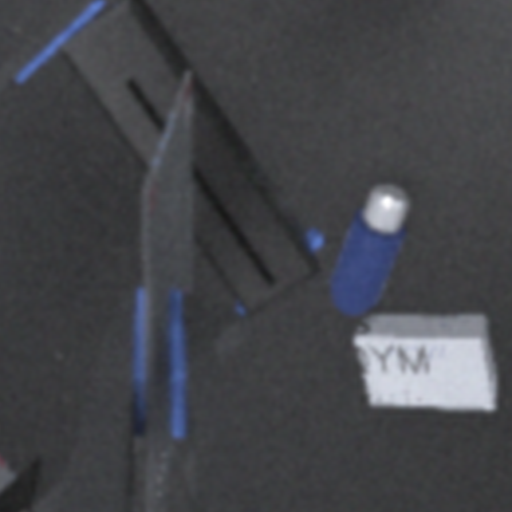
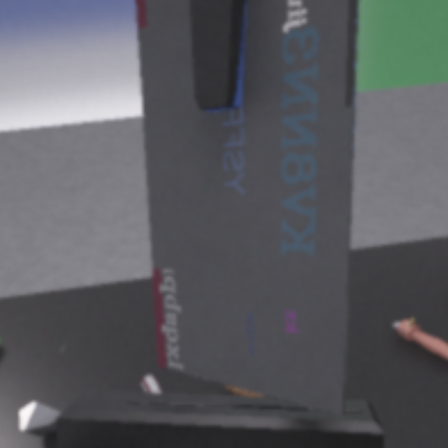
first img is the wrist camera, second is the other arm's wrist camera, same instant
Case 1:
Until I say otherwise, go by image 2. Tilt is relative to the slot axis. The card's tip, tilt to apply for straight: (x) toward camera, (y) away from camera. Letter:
x

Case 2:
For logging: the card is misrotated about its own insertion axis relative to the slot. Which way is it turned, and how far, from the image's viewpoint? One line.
clockwise 34 degrees

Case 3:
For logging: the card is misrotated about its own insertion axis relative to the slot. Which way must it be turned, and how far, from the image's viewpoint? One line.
counterclockwise 34 degrees

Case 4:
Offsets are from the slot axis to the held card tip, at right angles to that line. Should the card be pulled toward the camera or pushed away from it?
pushed
